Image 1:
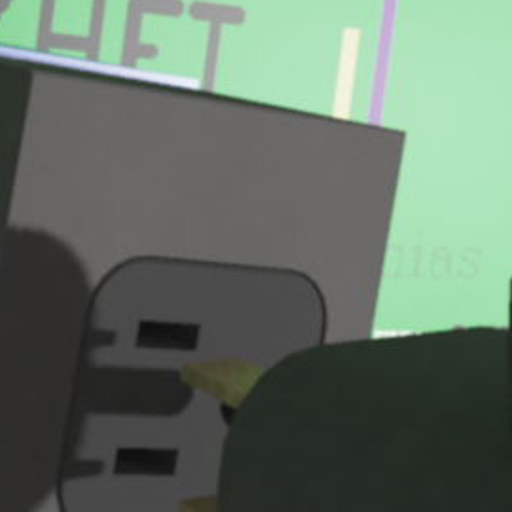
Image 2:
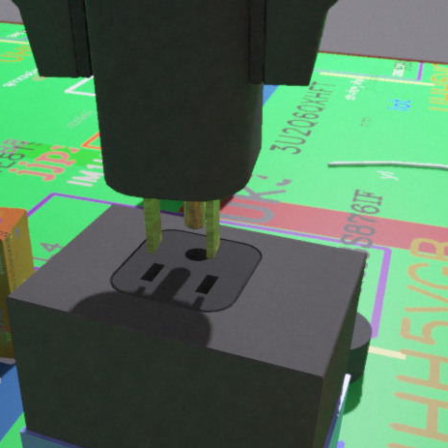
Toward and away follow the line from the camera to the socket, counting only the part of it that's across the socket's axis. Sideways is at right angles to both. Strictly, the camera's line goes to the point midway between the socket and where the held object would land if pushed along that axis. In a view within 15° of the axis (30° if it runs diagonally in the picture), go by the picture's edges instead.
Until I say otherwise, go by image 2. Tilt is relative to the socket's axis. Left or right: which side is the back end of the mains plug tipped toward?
Left
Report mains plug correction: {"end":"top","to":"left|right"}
{"end":"top","to":"right"}
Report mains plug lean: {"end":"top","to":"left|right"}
{"end":"top","to":"left"}
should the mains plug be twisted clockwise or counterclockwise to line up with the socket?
clockwise
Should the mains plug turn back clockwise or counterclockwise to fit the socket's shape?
clockwise
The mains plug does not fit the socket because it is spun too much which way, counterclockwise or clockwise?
counterclockwise
